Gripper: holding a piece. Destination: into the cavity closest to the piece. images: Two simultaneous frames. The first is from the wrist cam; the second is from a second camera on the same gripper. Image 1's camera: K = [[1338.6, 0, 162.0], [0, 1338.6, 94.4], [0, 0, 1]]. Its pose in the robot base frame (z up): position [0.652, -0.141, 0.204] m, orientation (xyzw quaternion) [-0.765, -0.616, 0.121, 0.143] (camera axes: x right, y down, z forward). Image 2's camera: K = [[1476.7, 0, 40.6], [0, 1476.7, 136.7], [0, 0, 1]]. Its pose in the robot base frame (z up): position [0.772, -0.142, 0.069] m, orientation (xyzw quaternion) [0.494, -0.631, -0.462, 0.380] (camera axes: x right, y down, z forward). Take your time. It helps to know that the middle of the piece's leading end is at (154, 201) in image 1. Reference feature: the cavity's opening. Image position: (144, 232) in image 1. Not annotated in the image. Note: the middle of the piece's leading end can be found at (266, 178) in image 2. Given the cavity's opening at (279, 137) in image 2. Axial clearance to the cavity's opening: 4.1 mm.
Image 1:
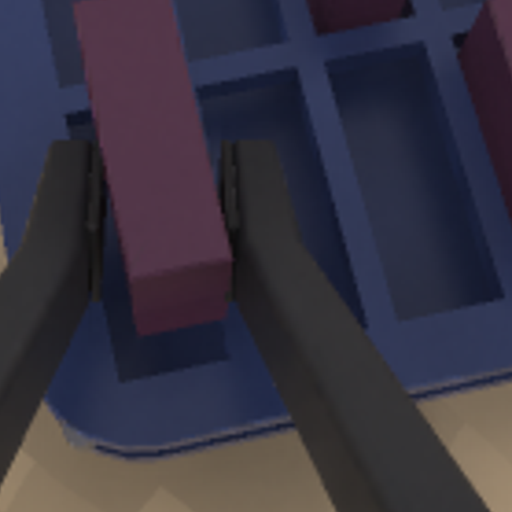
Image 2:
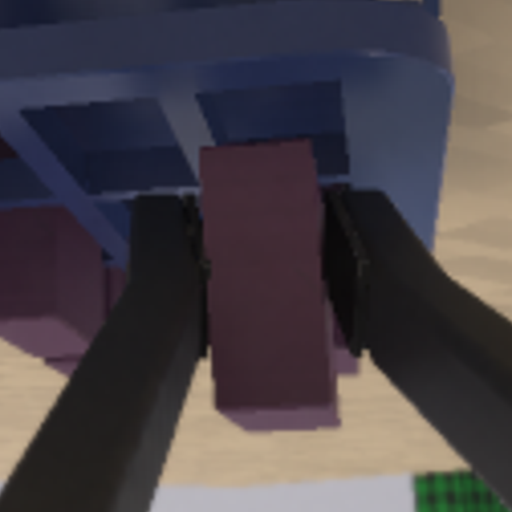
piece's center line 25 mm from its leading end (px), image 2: (281, 387)
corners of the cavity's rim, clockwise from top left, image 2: (193, 93), (340, 79), (350, 174), (231, 183)
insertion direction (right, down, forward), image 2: [-0.02, -0.96, 0.28]
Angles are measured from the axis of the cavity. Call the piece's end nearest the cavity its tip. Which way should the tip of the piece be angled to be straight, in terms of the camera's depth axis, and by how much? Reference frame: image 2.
Away from the camera, 2°
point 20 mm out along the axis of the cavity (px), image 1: (141, 189)
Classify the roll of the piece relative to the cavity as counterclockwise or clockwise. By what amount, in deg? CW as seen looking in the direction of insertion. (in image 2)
0°
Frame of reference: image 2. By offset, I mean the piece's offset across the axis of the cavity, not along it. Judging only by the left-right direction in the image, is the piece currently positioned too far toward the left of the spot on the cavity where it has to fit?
Yes
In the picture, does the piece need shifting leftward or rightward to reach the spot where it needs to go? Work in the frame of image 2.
It needs shifting rightward.
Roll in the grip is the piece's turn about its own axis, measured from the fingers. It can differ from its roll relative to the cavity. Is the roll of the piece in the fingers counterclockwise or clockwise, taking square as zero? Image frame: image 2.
counterclockwise
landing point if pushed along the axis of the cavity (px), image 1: (154, 209)
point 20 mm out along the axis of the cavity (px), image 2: (291, 303)
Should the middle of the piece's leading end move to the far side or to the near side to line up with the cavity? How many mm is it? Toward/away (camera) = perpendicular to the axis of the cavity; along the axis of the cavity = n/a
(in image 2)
near side, 3.0 mm
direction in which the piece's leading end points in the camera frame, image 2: [-0.03, -0.97, 0.26]
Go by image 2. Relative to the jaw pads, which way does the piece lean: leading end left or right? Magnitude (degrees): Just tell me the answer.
left, 1°
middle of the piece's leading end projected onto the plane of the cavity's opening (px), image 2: (263, 145)
